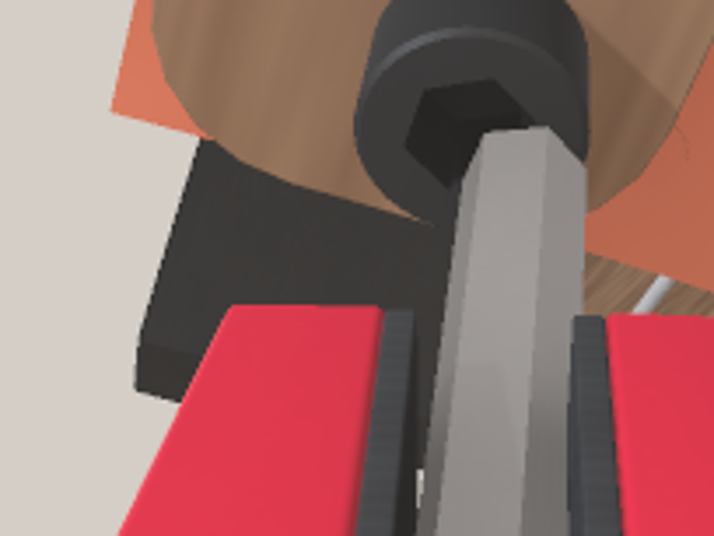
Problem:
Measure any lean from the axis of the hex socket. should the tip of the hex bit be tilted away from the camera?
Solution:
yes
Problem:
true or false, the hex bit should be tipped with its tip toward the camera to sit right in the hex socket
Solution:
false
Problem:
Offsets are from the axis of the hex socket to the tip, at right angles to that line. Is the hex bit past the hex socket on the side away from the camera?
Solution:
Yes
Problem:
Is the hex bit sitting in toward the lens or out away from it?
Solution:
out
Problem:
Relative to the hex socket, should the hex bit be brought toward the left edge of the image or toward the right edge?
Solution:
It should be brought toward the left edge.
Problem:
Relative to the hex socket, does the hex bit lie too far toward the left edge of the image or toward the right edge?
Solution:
It lies too far toward the right edge.
